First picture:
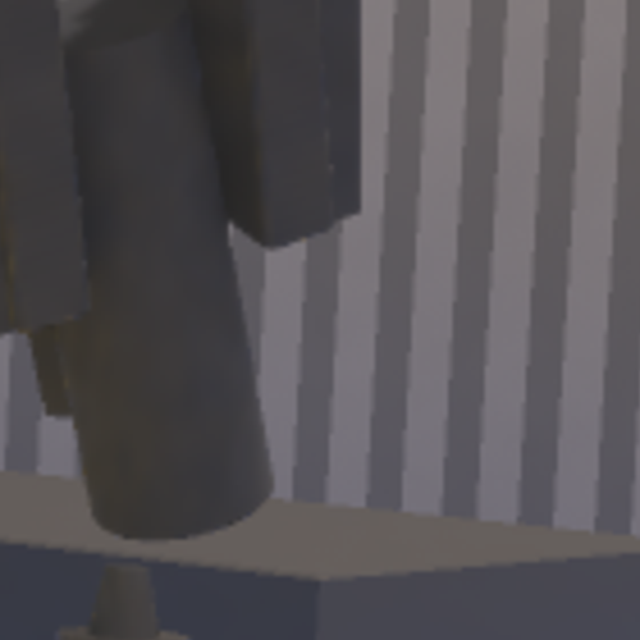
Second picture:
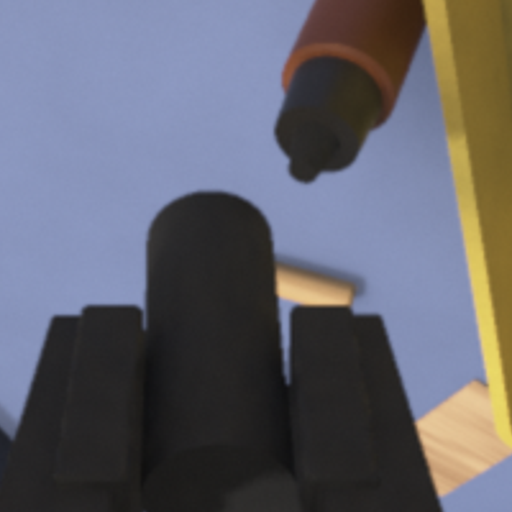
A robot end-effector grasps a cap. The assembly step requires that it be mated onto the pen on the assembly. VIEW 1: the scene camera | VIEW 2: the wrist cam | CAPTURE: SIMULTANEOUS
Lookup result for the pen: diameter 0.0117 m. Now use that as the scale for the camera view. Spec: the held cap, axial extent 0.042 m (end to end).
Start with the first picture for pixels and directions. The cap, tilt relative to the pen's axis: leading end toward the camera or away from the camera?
away

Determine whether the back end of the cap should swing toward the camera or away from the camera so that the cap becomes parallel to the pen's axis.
away

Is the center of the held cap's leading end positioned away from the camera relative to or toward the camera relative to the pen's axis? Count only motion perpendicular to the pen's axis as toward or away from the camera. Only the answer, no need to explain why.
away

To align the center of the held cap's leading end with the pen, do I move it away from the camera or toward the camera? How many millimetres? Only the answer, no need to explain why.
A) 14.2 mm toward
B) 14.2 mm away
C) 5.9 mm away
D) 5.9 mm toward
A

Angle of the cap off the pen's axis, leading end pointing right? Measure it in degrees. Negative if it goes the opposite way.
+13
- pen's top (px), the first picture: (126, 566)
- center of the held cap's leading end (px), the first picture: (183, 499)
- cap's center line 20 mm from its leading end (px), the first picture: (141, 280)
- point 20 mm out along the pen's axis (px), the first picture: (140, 315)
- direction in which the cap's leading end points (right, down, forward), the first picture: [0.20, 0.89, 0.40]
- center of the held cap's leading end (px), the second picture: (209, 241)
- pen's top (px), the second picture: (302, 172)
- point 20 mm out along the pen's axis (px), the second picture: (246, 302)
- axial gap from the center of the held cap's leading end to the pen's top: 4.5 mm
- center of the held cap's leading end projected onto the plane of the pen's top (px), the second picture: (221, 215)
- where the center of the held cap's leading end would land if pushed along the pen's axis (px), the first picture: (180, 553)
